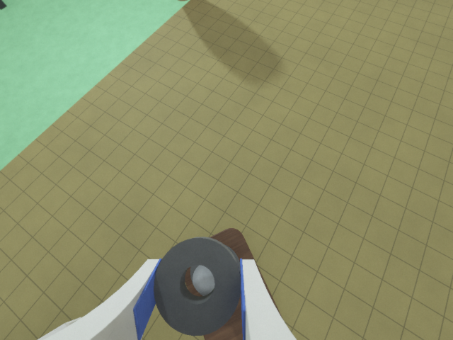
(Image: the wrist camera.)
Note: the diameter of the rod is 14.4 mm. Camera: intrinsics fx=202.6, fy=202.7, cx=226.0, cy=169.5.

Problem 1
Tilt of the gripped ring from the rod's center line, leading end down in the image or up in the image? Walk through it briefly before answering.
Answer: Leading end at (200, 278)
10 mm back along its center line: (197, 284)
If it were straight, that would be at (197, 281)
The difference has a component of 3.1 px down in the image
At about 2.63 px/mm, that's 3.1 / 2.63 = 1.2 mm
Its back end leans asin(1.2 / 10) = 7° that way, so its leading end points up in the image
Answer: up
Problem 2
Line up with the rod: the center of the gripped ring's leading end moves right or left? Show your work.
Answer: Leading end at (200, 278), rod at (206, 278)
Gap along the axis ≈ 6.4 mm
Pushed straight on, it lands at (202, 276)
Its miss has a component of 4.1 px left
Scale that way ≈ 1.96 px/mm
Offset = 4.1 / 1.96 = 2.1 mm
Answer: right
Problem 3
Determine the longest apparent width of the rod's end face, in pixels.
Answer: 32 px
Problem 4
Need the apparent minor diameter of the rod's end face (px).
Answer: 28 px
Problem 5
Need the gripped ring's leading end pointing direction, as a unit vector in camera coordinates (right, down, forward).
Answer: [0.04, 0.27, 0.96]
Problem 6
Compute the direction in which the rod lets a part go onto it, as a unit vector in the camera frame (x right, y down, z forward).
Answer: [0.04, 0.38, 0.93]
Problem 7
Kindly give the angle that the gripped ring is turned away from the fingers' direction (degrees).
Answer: 29°
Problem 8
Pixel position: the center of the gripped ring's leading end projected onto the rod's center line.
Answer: (205, 279)
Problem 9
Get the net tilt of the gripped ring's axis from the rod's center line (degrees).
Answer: 7°
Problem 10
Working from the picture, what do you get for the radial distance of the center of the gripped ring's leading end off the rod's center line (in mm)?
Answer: 2.2 mm
